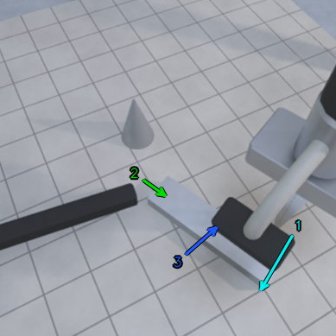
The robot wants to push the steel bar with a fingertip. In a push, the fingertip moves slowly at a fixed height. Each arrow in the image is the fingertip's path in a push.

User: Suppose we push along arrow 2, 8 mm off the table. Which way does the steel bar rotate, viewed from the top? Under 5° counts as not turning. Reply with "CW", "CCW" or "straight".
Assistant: straight

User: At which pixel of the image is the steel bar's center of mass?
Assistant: (213, 229)

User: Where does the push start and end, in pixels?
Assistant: From (143, 180) to (164, 195)
